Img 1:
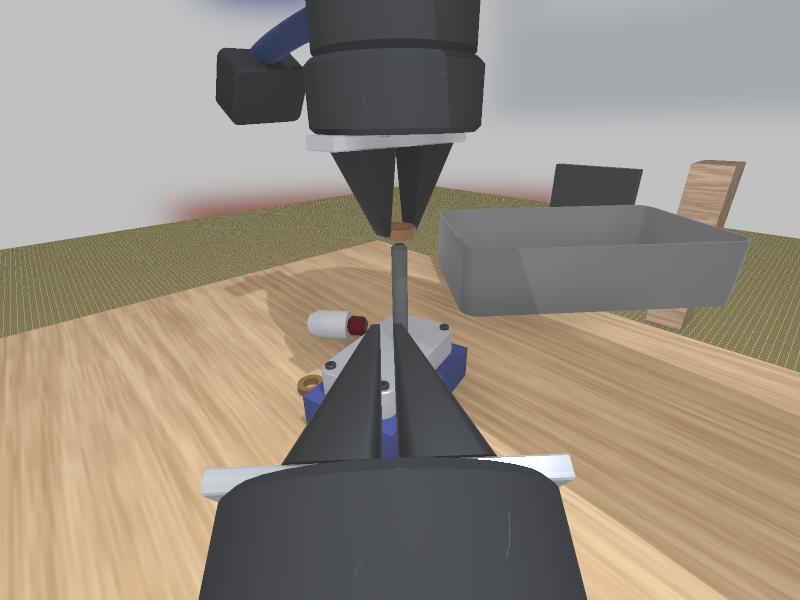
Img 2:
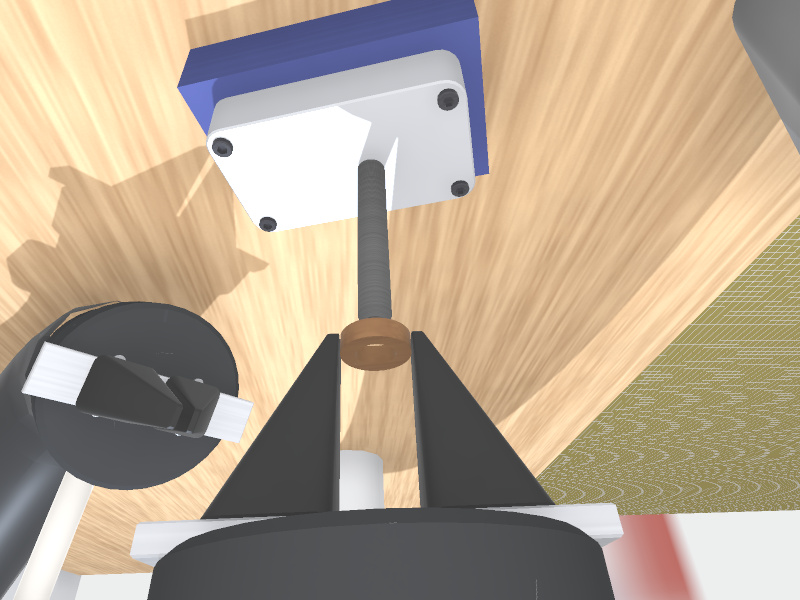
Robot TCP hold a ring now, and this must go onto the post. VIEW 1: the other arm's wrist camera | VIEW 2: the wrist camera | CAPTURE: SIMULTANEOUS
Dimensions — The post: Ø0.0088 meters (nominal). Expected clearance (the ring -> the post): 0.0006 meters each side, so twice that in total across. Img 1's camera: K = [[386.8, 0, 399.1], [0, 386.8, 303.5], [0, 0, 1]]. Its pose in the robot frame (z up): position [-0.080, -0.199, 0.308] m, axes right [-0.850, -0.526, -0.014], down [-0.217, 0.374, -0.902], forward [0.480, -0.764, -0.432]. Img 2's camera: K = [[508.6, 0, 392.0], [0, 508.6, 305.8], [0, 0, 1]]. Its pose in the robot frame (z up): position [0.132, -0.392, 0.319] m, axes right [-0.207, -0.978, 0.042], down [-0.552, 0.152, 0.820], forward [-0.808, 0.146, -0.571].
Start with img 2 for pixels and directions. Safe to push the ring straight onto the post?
Yes. It's lined up and straight, so slide it straight on.
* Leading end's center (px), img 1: (398, 236)
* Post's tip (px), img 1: (399, 244)
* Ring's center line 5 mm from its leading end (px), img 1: (398, 226)
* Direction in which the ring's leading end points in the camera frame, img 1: [0.01, 0.90, 0.44]
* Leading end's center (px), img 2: (375, 335)
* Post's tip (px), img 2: (375, 321)
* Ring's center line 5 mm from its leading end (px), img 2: (375, 353)
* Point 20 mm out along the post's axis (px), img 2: (377, 393)
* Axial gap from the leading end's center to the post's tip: 4 mm
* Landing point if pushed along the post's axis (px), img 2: (374, 321)
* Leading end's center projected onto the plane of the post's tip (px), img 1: (398, 244)
